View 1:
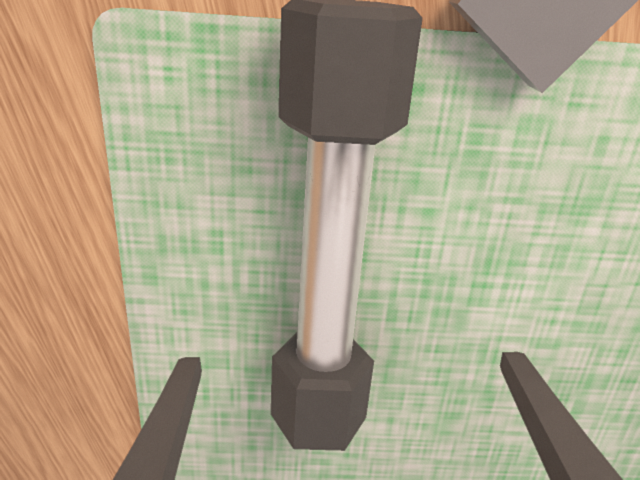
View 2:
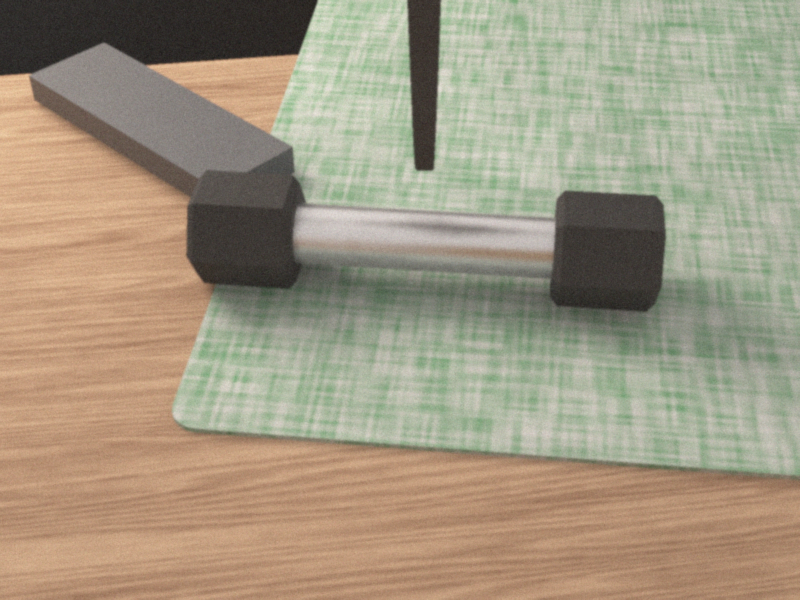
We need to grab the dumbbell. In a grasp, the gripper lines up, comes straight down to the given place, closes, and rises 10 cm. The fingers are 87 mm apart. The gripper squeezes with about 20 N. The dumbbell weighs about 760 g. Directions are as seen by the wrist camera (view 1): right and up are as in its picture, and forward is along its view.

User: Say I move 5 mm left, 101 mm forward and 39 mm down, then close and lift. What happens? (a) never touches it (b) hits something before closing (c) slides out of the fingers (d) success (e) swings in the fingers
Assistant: e
